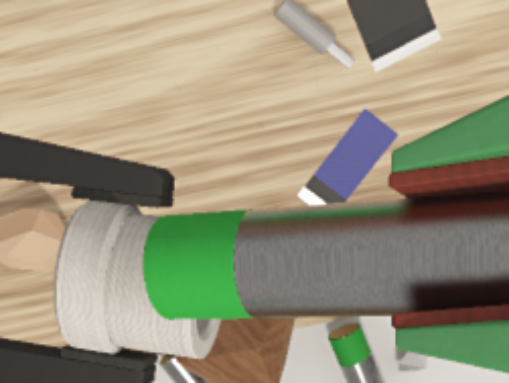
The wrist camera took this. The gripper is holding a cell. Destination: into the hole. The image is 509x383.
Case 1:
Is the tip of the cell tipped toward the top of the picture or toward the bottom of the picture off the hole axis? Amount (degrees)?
Down, 9°
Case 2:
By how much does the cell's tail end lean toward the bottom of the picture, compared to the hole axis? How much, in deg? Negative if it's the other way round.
-9
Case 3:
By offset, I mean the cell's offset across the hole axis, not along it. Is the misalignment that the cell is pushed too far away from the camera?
No
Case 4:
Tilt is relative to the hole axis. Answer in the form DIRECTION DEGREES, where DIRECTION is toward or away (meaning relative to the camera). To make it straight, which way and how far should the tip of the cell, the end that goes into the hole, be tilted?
toward 12
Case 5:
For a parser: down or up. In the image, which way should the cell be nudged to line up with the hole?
down
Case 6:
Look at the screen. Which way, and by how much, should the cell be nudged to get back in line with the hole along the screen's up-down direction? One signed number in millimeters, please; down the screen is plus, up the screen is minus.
+3 mm
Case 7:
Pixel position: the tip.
x=166, y=267
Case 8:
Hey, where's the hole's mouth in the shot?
x=210, y=292
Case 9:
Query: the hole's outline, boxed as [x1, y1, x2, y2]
[197, 246, 222, 336]
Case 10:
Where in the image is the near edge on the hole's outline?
x=199, y=290
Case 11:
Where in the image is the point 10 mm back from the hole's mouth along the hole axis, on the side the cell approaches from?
x=267, y=300
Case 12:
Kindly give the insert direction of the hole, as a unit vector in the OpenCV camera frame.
[-0.95, -0.17, 0.26]
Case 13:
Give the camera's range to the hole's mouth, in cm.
17.4 cm
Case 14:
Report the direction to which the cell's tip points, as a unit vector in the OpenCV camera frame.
[-0.88, -0.03, 0.47]
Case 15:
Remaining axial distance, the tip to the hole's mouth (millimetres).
2 mm
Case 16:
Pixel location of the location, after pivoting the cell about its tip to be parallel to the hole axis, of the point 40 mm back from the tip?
x=463, y=308
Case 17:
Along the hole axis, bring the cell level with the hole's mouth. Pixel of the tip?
x=154, y=266
